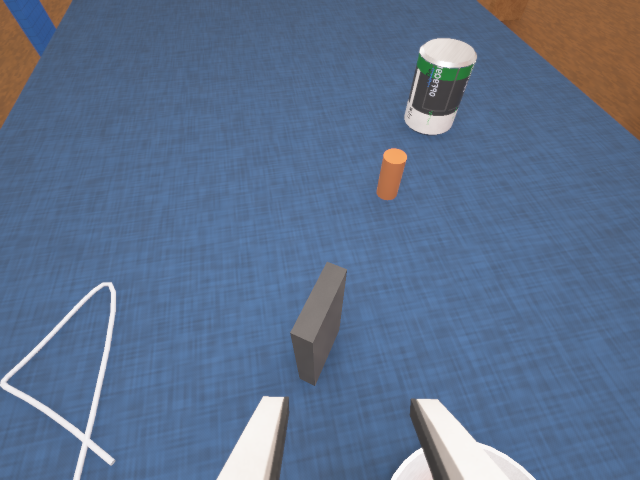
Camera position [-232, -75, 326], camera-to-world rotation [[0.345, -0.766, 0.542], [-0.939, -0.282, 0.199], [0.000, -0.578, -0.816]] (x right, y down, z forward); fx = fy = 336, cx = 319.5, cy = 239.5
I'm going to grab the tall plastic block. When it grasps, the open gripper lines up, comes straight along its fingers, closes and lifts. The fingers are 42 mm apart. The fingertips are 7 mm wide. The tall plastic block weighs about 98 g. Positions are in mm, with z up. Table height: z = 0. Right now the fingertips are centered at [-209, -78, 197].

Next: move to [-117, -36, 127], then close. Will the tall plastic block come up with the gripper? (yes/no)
no

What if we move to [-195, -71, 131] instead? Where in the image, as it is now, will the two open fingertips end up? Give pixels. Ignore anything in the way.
[296, 394] and [374, 395]

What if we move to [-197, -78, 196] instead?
[302, 371] and [415, 373]
